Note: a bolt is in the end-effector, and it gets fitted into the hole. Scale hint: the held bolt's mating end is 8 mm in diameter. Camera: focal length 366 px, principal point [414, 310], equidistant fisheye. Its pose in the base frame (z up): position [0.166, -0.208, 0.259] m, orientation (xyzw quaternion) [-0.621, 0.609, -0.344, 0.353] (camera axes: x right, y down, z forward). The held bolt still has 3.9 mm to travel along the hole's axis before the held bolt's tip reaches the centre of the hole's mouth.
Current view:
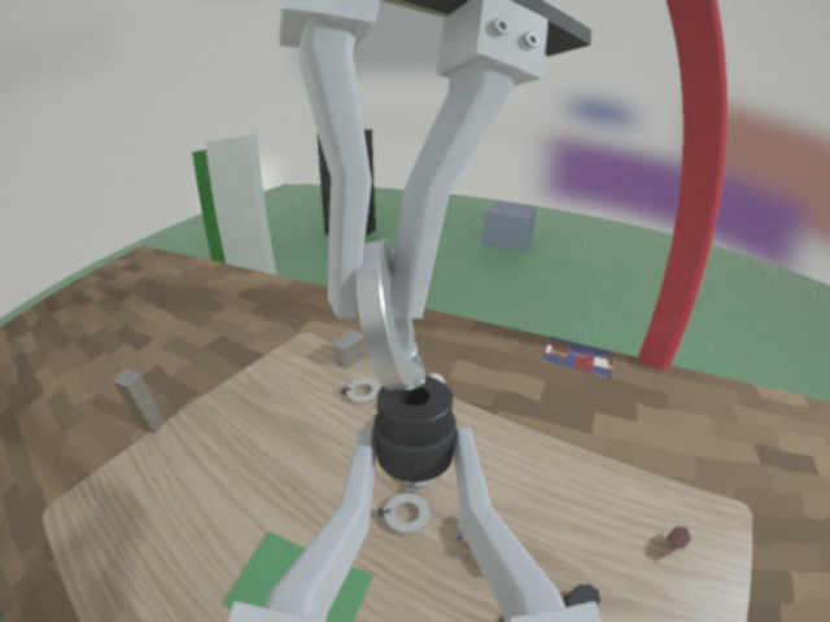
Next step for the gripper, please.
Tilt the bolt's back end 12° right and 12° away from the camera, pivoting on its tip. Move the bolt 0.9 mm right and 2.3 mm toward the camera. Then slide it straight in.
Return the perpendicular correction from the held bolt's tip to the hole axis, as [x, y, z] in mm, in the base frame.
[-2.3, -1.0, 0.2]
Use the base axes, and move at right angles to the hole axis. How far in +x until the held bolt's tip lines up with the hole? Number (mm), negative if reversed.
-2.3
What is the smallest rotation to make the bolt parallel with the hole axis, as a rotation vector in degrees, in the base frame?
[12, 12, -1]
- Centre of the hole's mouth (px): [414, 395]
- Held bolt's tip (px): [411, 379]
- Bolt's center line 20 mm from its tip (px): [393, 323]
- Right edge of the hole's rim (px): [430, 395]
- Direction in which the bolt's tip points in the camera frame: [0.21, 0.77, 0.60]
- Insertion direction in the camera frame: [0.00, 0.90, 0.44]
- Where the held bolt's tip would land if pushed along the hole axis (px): [411, 390]
